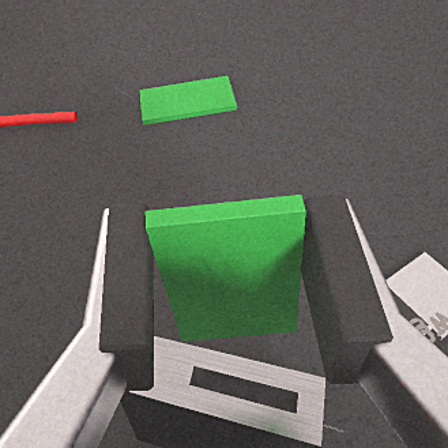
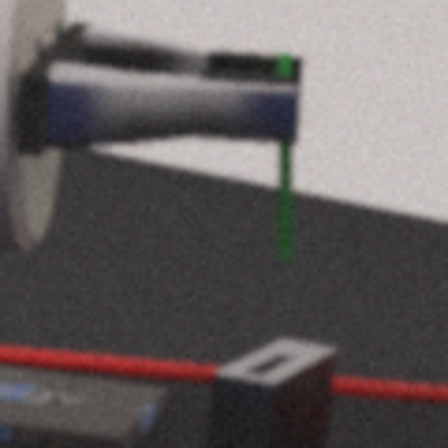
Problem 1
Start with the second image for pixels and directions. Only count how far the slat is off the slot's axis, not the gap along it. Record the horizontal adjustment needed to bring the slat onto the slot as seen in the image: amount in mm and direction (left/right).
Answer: 1 mm left

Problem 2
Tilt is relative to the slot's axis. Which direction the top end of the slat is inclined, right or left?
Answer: It is inclined to the left.
